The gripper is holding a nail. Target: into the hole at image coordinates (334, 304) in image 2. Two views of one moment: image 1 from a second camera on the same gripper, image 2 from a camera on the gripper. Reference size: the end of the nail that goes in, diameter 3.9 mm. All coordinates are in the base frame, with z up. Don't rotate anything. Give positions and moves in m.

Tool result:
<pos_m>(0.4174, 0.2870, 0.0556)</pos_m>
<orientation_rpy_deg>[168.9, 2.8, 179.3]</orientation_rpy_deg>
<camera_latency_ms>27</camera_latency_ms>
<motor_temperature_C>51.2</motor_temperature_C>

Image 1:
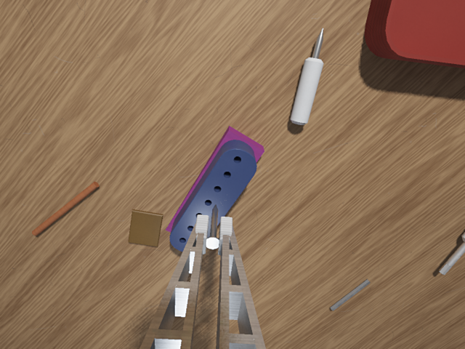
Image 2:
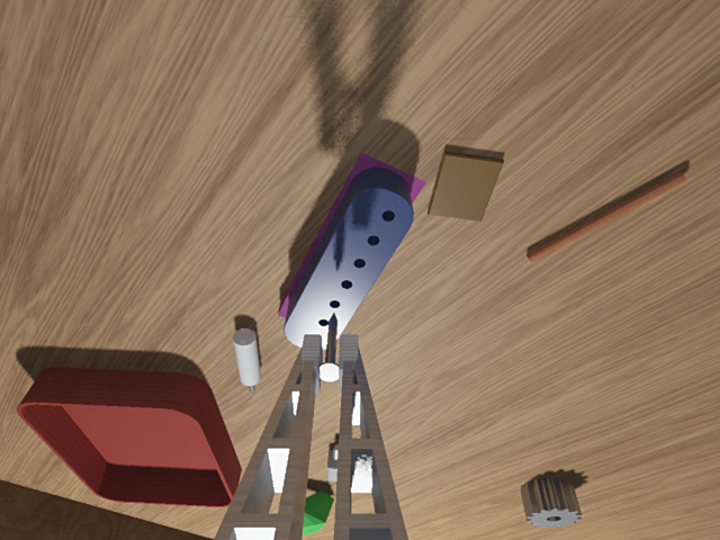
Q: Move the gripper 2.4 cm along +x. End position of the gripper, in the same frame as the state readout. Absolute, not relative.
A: (0.4414, 0.2870, 0.0556)
